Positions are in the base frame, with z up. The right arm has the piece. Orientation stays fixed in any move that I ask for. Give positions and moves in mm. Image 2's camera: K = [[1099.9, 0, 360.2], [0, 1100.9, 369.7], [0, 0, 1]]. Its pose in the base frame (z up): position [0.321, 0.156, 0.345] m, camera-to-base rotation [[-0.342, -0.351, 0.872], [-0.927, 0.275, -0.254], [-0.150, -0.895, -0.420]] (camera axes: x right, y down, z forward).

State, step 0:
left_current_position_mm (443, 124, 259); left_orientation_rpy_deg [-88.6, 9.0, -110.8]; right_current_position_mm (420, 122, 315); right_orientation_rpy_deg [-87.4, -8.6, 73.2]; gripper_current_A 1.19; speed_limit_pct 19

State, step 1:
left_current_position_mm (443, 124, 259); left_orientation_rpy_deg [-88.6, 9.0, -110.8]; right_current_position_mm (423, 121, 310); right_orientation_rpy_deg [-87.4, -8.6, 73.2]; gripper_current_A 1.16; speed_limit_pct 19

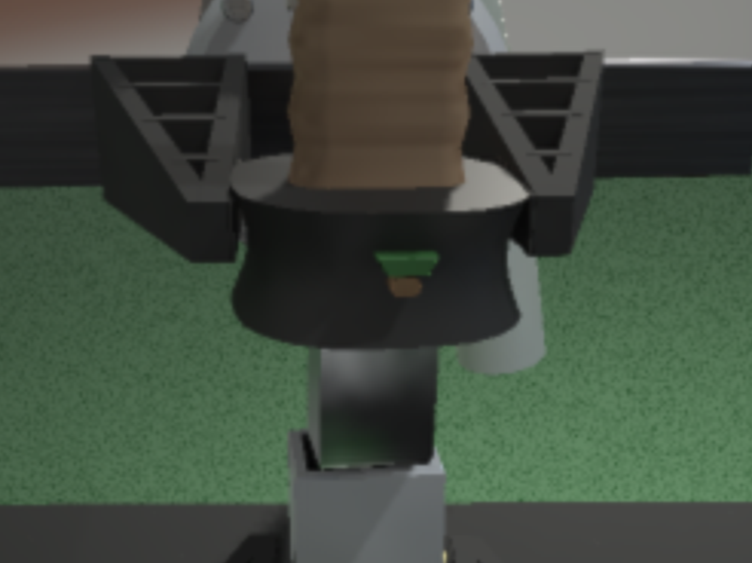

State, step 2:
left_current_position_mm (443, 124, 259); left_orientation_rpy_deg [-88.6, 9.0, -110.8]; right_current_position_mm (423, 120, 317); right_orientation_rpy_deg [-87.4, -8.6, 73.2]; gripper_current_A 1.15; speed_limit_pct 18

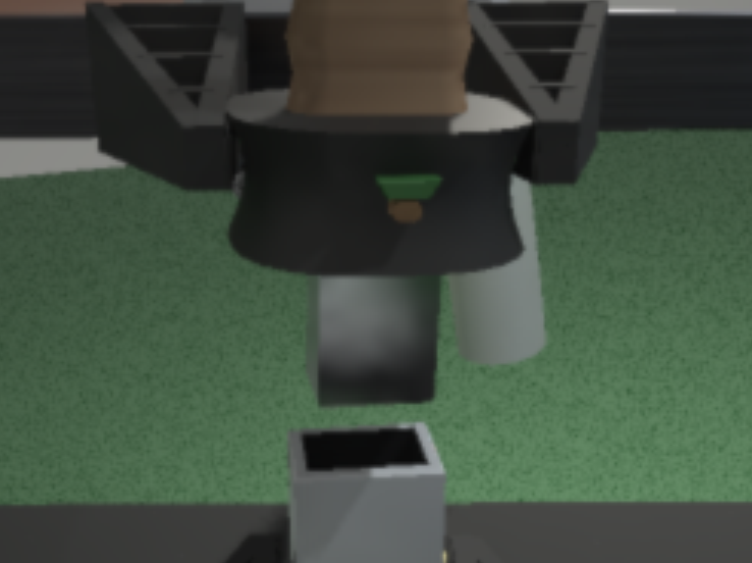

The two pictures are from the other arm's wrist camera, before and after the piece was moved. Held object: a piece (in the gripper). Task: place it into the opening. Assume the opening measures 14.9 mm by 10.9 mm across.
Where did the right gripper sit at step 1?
(423, 121, 310)
